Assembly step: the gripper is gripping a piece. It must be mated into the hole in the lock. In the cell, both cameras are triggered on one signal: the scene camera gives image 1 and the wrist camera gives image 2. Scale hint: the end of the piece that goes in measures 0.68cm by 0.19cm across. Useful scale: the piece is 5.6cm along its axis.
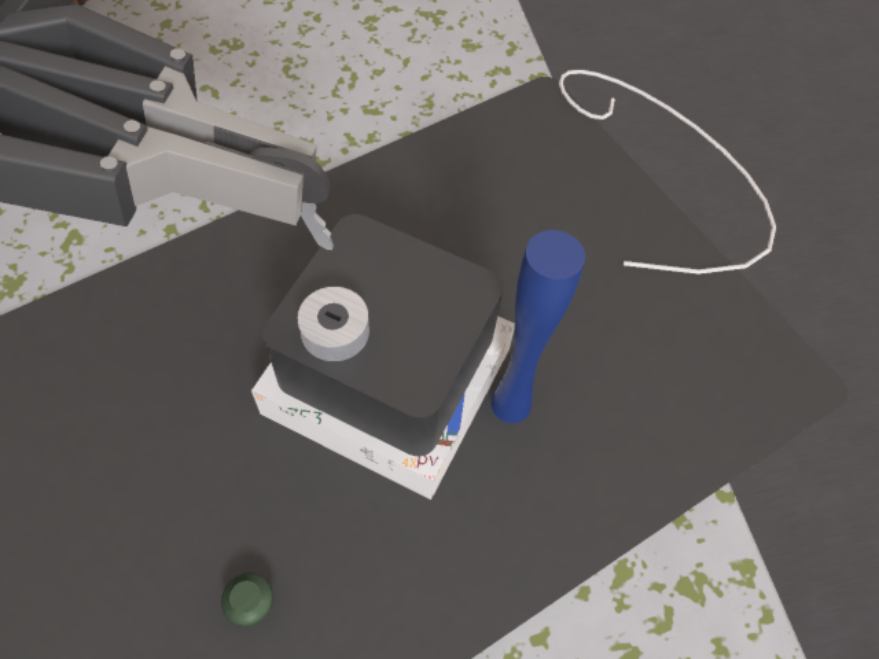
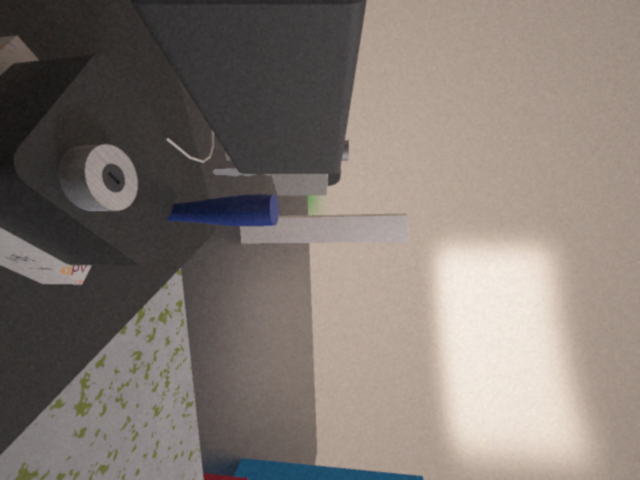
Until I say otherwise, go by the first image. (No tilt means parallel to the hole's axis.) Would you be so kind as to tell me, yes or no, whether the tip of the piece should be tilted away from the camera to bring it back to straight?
No
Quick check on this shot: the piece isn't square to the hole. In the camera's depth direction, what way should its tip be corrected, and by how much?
Toward the camera, 2.0°
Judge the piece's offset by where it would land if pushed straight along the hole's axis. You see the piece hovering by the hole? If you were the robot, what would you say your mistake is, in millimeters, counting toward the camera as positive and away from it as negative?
-1.3 mm
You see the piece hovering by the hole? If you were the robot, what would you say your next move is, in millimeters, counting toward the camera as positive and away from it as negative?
+1.3 mm
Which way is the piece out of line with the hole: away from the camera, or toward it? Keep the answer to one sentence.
It is out of line away from the camera.
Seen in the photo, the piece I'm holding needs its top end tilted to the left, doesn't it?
No
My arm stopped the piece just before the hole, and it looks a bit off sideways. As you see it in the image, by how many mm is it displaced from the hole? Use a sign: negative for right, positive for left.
-2.6 mm
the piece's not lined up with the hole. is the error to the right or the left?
to the right
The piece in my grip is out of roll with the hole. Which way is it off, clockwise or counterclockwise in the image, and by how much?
Counterclockwise, by 12.9°.
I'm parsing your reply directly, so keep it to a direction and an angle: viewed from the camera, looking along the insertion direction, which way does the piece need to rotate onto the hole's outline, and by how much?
clockwise 12.9°
